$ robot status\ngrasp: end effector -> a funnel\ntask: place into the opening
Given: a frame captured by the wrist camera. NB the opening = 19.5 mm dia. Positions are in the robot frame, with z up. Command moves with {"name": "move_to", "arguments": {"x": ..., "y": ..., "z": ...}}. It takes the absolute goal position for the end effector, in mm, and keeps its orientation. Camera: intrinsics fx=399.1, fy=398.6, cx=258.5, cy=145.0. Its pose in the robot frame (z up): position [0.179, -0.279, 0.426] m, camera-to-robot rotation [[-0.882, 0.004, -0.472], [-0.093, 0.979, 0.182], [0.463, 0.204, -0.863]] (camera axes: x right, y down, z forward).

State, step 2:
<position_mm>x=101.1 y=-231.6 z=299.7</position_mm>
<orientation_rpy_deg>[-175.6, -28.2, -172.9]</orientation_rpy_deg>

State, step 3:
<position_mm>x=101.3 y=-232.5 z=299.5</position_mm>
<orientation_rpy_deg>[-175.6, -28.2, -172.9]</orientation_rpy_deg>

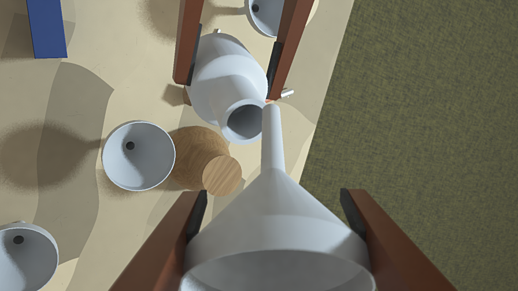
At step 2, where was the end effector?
x=101.1 y=-231.6 z=299.7
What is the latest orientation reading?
[-175.6, -28.2, -172.9]
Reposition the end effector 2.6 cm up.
{"name": "move_to", "arguments": {"x": 101.3, "y": -232.5, "z": 325.5}}
